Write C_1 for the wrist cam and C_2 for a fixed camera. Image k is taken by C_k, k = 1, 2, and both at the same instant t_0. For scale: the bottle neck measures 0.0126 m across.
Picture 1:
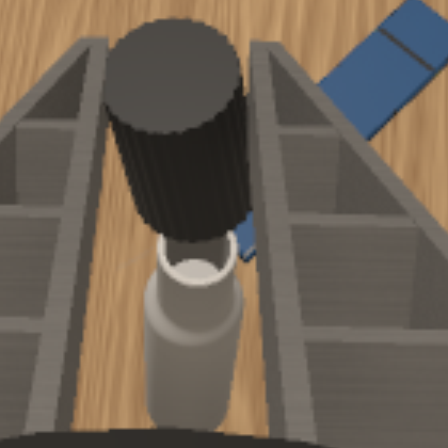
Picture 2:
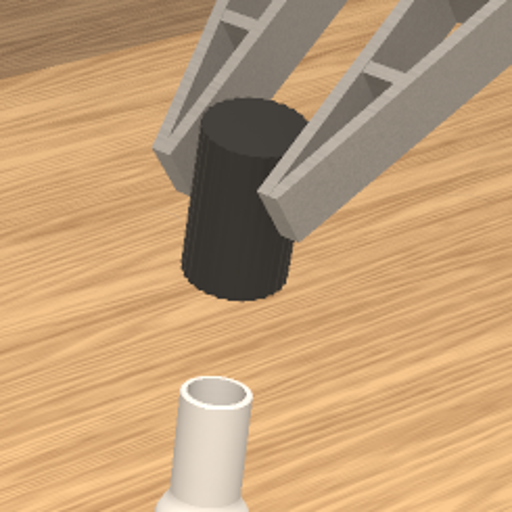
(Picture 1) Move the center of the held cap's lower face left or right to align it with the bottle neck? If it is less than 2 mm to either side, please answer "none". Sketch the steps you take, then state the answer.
Bottom at (195, 187), bottle neck at (197, 247)
Gap along the axis ≈ 23.2 mm
Pushed straight on, it lands at (192, 247)
Its miss has a component of 5.4 px left
Scale that way ≈ 6.47 px/mm
Offset = 5.4 / 6.47 = 0.8 mm
Answer: none

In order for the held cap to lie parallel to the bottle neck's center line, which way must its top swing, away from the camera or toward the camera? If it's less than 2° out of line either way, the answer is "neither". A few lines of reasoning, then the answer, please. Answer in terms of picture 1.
Bottom at (195, 187)
20 mm back along its center line: (177, 108)
If it were straight, that would be at (199, 124)
The difference has a component of 16.1 px away from the camera
At about 6.91 px/mm, that's 16.1 / 6.91 = 2.3 mm
Its top leans asin(2.3 / 20) = 7° that way, so its bottom points toward the camera
Answer: Toward

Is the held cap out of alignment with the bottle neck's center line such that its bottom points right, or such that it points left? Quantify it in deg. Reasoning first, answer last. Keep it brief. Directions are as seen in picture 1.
Bottom at (195, 187)
20 mm back along its center line: (177, 108)
If it were straight, that would be at (199, 124)
The difference has a component of 22.9 px left
At about 7.72 px/mm, that's 22.9 / 7.72 = 3.0 mm
Its top leans asin(3.0 / 20) = 9° that way, so its bottom points right
Answer: Right, 9°
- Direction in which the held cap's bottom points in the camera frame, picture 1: [0.16, 0.59, 0.79]
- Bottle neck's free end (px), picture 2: (216, 391)
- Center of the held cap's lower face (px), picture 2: (234, 269)
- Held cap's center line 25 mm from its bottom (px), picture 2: (254, 142)
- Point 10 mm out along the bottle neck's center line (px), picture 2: (222, 339)
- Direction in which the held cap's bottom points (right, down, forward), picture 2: [-0.07, 0.74, 0.66]
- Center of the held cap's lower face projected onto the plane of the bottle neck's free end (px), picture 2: (220, 393)
